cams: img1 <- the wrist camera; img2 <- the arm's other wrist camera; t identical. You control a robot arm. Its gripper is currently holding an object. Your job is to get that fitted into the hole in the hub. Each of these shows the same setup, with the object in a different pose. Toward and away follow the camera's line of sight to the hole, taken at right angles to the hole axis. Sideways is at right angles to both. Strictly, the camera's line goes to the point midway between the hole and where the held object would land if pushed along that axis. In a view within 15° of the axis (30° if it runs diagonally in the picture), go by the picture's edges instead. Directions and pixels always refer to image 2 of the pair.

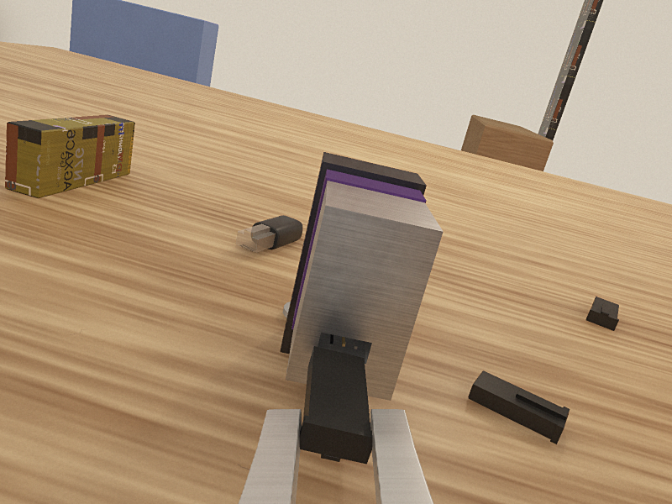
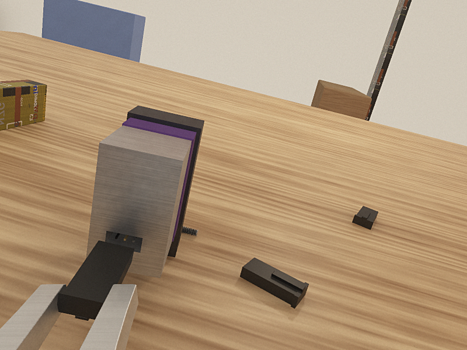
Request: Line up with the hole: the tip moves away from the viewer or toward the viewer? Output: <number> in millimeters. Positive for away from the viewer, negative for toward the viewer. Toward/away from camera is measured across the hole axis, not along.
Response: -2.3

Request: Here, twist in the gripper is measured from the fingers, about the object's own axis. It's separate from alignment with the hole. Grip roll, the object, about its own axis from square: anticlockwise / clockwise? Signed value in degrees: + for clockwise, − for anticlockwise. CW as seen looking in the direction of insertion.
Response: 15

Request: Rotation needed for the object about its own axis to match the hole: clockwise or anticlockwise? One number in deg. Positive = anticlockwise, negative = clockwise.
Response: 2
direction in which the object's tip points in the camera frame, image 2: [0.00, -0.33, 0.94]

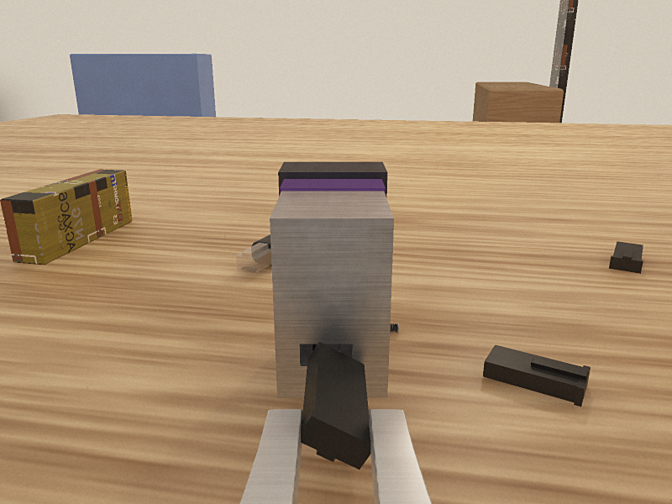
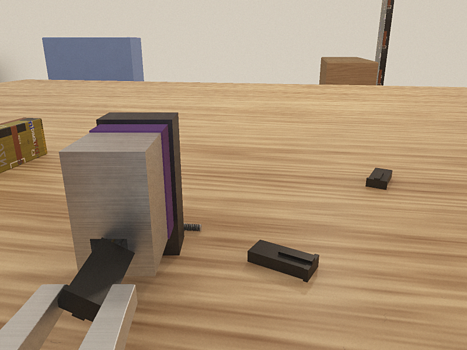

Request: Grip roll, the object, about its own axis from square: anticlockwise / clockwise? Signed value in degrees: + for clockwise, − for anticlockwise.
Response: 30

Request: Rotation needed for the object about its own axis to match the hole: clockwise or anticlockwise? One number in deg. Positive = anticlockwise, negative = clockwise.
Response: 30
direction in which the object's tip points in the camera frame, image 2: [0.00, -0.33, 0.94]

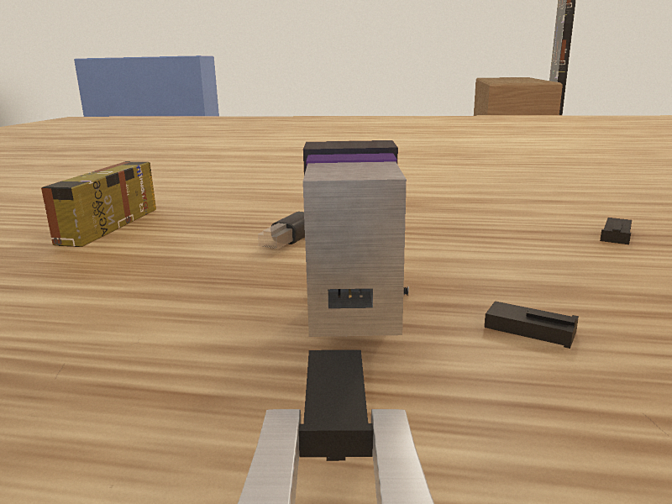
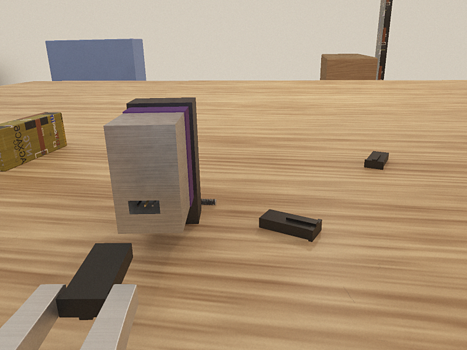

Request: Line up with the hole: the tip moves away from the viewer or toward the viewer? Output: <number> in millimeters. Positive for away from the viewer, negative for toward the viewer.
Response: -5.3

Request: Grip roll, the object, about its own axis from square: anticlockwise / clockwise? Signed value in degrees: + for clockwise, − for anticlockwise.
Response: 0

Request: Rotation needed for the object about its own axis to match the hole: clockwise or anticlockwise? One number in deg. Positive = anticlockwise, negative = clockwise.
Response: 1
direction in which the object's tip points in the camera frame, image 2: [-0.01, -0.35, 0.94]

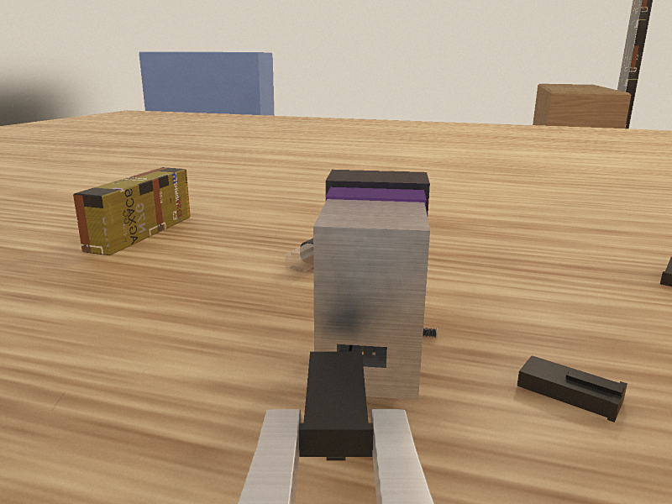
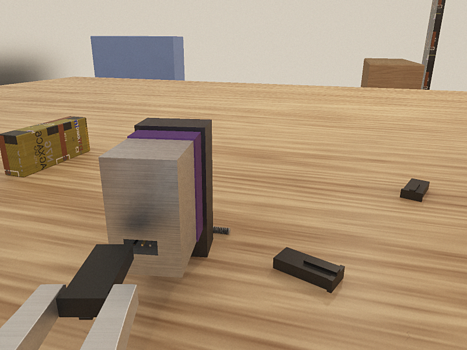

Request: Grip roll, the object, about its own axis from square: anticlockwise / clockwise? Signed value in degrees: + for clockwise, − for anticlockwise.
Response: 0

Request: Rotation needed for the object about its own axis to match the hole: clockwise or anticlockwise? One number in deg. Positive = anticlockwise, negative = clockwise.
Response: 0
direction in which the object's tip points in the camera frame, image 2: [0.00, -0.33, 0.94]
